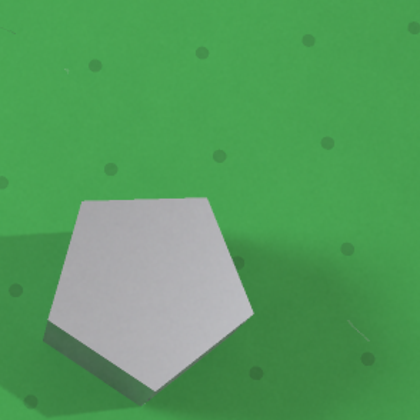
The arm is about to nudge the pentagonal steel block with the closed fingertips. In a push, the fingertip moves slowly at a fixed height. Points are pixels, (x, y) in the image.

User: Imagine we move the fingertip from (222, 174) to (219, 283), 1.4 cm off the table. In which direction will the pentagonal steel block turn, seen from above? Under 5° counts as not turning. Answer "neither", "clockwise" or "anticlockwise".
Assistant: clockwise
